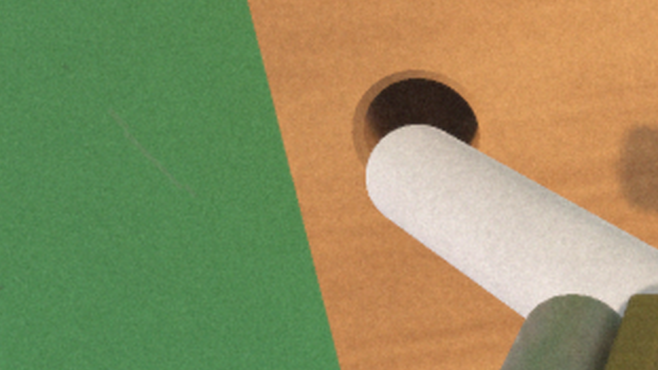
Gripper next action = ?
Swing the held tube's rear end 23° left, pivoting on its tip. Shift the held tube 0.0011 m down in the image. Then guide it straight in.
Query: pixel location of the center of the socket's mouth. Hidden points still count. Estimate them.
(422, 136)
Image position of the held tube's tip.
(417, 176)
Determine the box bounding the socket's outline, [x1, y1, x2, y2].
[363, 80, 479, 189]
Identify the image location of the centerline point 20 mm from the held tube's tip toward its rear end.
(509, 234)
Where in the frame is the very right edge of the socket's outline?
(479, 132)
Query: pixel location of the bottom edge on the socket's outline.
(430, 189)
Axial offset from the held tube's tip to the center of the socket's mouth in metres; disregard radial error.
0.0180 m
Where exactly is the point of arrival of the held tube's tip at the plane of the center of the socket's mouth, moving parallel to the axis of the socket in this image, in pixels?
(425, 125)
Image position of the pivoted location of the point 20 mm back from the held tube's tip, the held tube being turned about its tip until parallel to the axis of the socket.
(406, 250)
